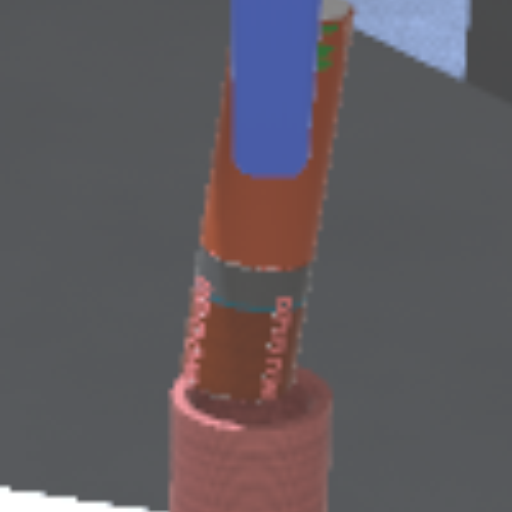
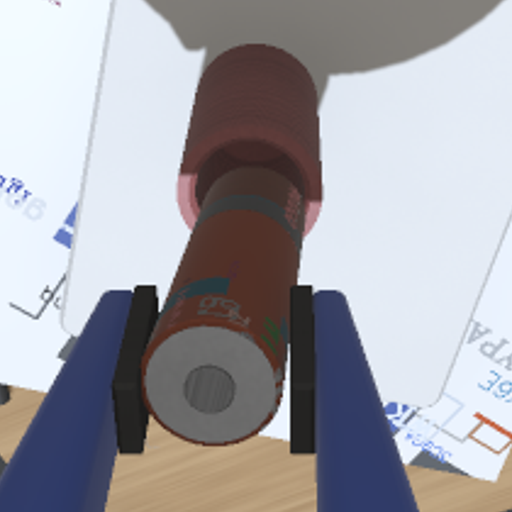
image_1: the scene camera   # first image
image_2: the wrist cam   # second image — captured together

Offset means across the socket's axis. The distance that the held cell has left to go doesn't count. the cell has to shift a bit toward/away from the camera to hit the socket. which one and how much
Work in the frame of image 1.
away, 0.6 mm
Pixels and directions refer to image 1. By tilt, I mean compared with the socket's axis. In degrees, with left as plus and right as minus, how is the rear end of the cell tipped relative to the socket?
-7°
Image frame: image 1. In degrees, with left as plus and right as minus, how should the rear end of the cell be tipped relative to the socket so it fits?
+7°
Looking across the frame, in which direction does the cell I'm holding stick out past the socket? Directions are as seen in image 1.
To the left.
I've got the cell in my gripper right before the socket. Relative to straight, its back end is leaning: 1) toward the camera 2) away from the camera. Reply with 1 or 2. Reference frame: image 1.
2
